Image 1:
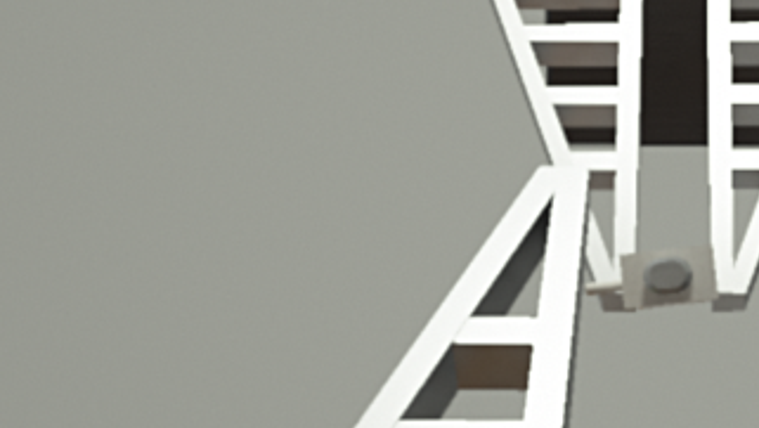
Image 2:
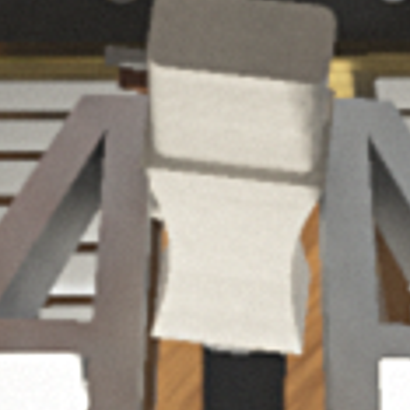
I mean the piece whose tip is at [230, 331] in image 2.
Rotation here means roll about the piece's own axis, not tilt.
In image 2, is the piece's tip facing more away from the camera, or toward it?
away
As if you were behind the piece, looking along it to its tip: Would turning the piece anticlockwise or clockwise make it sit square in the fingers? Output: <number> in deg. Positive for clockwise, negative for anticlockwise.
-6.0
